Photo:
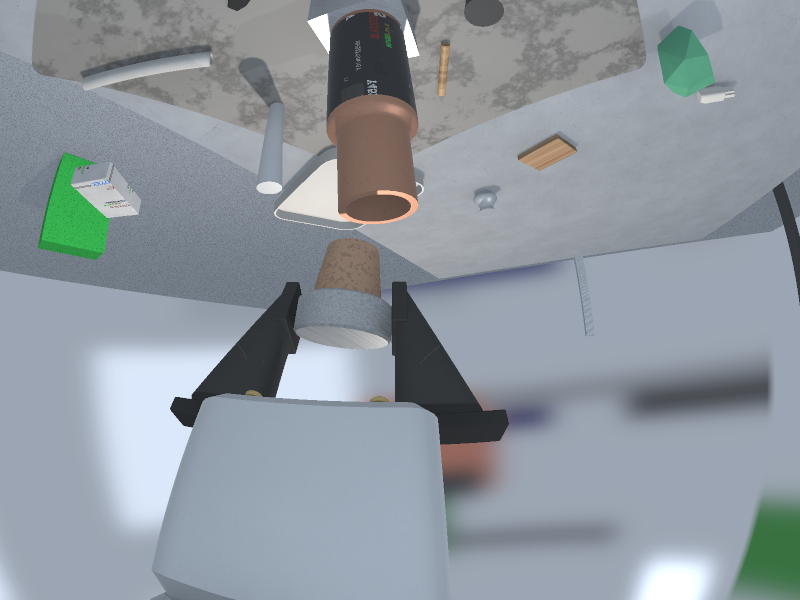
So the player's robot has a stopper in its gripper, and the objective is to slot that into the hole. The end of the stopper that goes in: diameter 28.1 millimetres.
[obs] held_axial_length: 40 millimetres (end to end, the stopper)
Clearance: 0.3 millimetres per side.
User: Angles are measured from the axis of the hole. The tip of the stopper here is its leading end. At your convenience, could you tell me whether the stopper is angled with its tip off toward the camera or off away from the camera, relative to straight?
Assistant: Away
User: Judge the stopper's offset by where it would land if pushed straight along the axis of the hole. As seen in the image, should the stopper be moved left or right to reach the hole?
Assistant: Right
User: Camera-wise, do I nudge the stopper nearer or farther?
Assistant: nearer
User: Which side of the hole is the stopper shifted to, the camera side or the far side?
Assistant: The far side, 6.7 mm.
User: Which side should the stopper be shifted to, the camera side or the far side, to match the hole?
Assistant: The camera side, 6.7 mm.
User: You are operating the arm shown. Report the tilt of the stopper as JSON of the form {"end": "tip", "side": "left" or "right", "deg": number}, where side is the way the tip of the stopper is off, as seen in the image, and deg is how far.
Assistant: {"end": "tip", "side": "right", "deg": 10}
